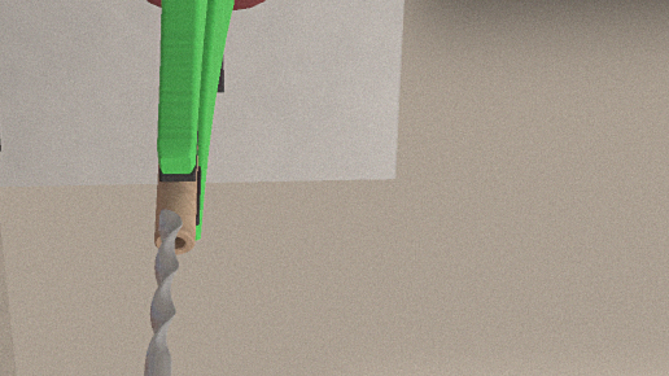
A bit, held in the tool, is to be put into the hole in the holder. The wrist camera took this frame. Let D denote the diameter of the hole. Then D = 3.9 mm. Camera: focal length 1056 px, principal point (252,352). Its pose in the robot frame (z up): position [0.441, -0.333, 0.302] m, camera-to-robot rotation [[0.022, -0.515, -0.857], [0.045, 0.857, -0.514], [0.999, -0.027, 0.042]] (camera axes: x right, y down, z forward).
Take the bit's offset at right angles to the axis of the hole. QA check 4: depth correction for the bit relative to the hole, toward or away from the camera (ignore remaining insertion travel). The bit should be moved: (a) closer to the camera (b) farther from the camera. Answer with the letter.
b
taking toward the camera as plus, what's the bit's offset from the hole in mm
+29 mm
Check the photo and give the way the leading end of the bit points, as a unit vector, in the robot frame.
[-0.16, -0.99, 0.06]
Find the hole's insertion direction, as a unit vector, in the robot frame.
[0.00, -1.00, 0.04]
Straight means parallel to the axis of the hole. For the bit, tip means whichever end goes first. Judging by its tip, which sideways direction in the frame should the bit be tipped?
Left
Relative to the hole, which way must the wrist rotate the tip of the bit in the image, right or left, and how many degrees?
Left, 2 degrees
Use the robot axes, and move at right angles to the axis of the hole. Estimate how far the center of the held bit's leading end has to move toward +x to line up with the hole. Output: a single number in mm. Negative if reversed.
-29
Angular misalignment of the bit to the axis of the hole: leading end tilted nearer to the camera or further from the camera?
Further
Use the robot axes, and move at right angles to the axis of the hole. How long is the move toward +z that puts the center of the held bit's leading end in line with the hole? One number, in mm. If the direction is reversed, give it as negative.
-1
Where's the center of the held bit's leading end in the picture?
(171,215)
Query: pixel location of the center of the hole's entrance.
(174,243)
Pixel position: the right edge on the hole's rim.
(185,244)
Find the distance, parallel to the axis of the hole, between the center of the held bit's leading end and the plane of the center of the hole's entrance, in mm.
16 mm
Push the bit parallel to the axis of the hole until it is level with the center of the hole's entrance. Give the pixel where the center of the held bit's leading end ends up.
(174,135)
